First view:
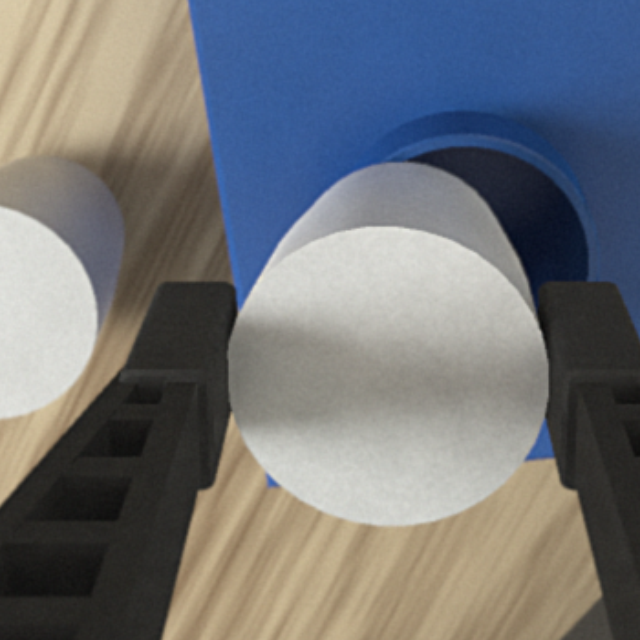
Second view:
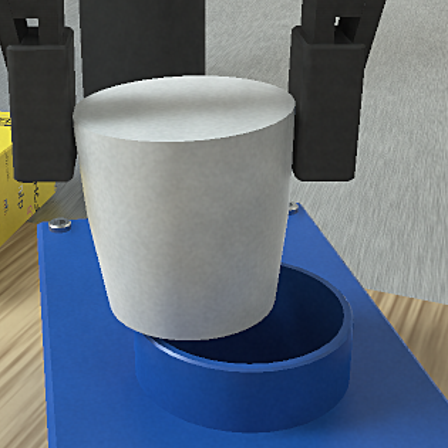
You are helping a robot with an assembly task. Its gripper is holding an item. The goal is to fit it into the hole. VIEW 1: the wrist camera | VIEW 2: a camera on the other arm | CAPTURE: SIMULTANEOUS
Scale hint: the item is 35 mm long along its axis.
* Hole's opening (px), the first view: x=464, y=265
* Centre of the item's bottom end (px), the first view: x=401, y=262
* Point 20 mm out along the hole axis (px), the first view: x=470, y=329
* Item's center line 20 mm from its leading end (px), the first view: x=393, y=323
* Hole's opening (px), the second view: x=242, y=306
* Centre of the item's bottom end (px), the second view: x=191, y=296
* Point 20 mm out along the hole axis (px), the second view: x=244, y=200
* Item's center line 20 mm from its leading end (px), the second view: x=186, y=189
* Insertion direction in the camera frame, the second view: [0.03, 0.94, 0.35]
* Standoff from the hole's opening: 1.7 mm
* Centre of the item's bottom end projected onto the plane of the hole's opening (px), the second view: x=191, y=304
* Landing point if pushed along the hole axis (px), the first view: x=402, y=257
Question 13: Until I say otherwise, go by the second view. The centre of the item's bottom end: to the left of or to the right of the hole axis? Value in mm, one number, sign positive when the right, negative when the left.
-8.6
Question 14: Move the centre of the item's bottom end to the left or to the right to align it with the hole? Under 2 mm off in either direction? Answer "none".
Right
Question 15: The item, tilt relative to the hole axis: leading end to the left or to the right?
Right
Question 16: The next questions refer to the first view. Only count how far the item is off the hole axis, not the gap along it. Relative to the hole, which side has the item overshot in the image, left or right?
Left
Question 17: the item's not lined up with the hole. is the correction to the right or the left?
to the right
